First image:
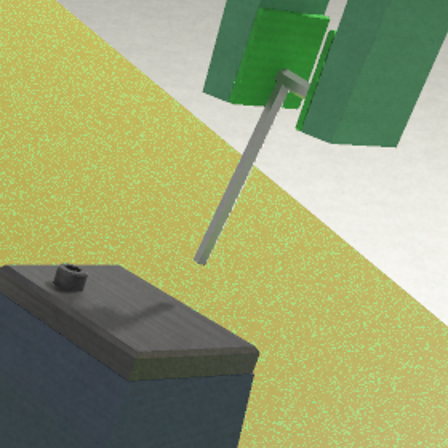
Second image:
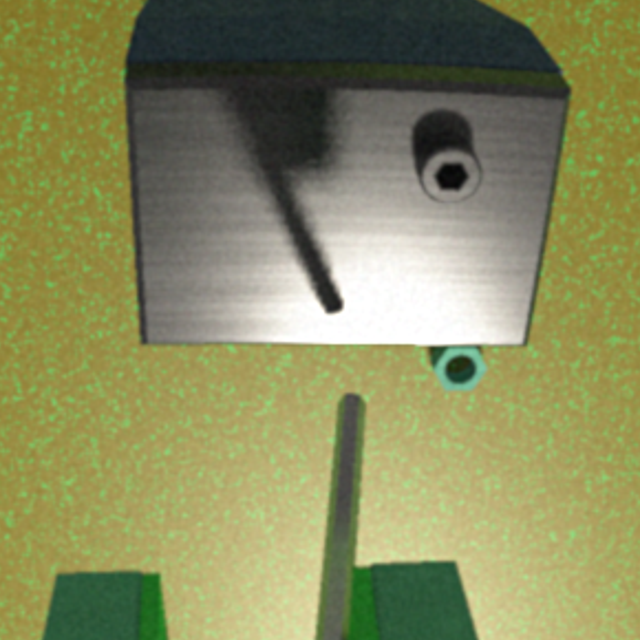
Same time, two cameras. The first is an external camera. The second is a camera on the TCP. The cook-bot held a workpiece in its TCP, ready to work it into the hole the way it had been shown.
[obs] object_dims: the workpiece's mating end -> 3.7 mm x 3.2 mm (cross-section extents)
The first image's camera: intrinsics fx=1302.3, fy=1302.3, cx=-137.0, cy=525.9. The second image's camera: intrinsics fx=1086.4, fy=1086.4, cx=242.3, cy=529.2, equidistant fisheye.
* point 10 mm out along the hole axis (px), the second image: x=466, y=215

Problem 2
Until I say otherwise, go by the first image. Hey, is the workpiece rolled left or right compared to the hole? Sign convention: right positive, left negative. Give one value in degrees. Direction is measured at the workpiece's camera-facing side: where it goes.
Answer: 2
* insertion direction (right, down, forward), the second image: [-0.01, -0.70, 0.72]
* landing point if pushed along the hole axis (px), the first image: x=192, y=284
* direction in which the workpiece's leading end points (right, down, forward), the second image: [0.12, -0.71, 0.69]
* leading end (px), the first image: x=199, y=262

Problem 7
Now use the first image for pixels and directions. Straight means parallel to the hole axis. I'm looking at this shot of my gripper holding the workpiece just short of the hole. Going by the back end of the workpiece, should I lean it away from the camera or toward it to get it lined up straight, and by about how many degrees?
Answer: Away from the camera, 4°

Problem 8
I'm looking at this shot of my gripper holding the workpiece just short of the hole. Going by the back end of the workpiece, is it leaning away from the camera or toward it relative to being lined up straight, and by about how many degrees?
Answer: Toward the camera, 4°
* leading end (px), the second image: x=352, y=401
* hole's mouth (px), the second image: x=451, y=176
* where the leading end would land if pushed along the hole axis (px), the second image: x=348, y=375
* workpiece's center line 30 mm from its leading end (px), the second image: x=338, y=575
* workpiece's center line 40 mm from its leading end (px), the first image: x=274, y=104

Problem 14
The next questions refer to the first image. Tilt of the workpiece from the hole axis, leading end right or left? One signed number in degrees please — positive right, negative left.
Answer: -7

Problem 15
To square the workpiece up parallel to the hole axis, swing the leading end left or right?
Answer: right
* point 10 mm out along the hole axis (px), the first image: x=84, y=228
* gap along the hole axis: 6 mm

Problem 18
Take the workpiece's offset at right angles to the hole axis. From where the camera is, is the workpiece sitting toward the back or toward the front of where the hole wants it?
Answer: back

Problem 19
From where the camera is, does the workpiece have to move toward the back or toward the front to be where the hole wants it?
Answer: front
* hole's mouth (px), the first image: x=73, y=268

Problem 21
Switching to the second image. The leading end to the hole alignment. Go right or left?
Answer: right

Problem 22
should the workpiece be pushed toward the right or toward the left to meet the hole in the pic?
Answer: toward the right
